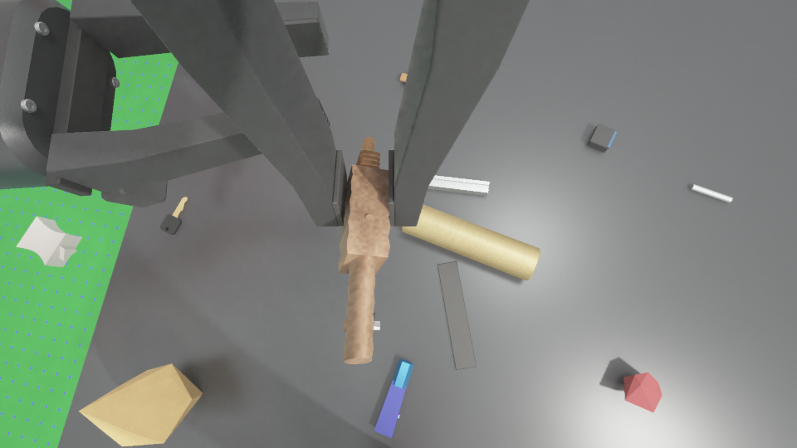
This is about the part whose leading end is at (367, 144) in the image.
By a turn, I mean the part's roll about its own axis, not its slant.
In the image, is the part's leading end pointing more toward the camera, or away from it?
away
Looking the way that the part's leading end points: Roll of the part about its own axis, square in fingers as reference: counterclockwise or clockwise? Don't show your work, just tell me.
clockwise
